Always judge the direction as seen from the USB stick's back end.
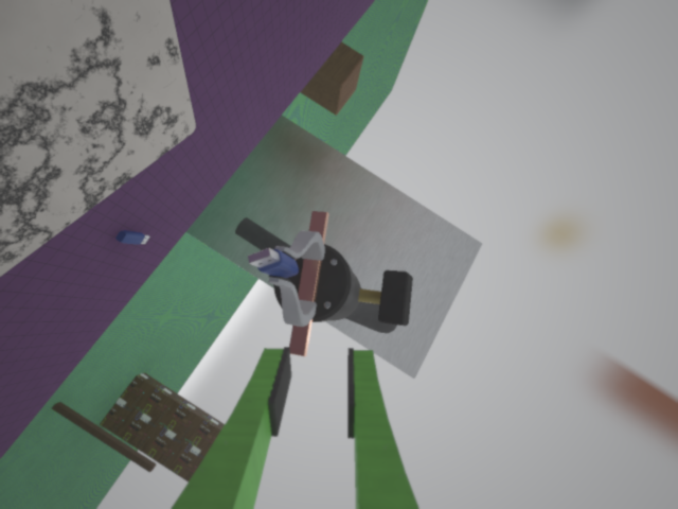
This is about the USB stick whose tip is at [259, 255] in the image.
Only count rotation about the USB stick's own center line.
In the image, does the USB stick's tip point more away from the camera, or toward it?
Toward

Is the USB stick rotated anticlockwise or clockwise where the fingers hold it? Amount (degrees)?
Clockwise, 25.9 degrees
